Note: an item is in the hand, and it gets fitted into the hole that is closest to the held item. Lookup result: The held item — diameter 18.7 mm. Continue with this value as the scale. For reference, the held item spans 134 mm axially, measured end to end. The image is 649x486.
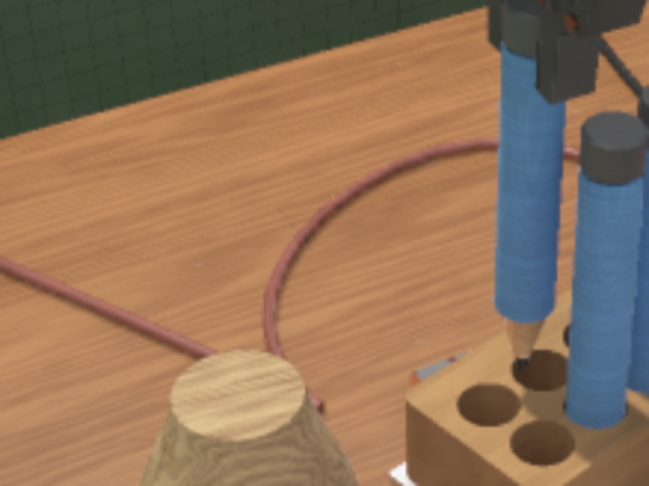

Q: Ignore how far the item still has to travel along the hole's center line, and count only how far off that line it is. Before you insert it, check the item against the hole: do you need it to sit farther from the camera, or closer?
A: Farther
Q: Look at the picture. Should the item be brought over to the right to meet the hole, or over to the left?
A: right
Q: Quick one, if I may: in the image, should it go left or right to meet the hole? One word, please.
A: right
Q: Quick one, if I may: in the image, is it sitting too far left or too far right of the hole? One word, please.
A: left
